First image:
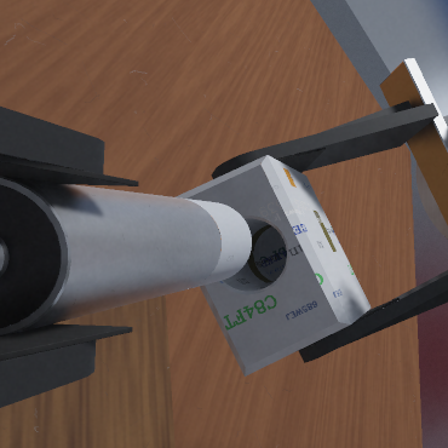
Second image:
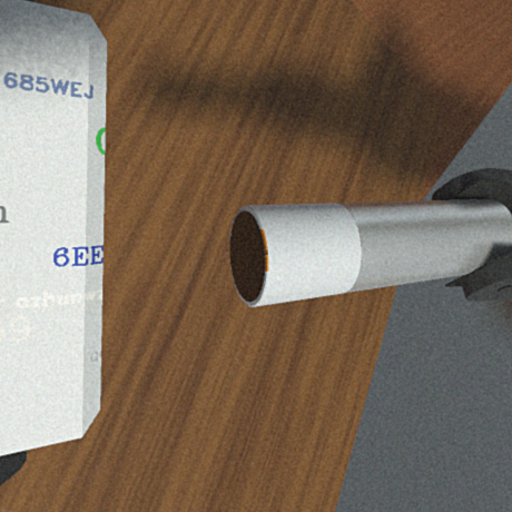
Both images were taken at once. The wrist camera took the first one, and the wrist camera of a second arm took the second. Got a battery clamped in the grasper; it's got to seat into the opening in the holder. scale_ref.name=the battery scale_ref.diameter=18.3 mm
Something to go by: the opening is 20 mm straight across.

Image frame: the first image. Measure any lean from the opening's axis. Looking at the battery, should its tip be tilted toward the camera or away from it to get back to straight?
toward

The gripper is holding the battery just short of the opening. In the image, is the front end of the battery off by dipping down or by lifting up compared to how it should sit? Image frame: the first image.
up

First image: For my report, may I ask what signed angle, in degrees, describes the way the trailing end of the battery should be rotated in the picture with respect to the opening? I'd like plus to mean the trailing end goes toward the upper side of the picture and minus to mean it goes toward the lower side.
+2°

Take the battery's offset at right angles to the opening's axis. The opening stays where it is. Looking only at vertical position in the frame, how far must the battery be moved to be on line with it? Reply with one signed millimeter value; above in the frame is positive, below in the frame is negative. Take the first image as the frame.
-3 mm

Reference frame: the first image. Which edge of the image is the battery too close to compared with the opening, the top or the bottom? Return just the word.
top

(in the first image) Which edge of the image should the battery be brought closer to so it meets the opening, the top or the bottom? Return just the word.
bottom
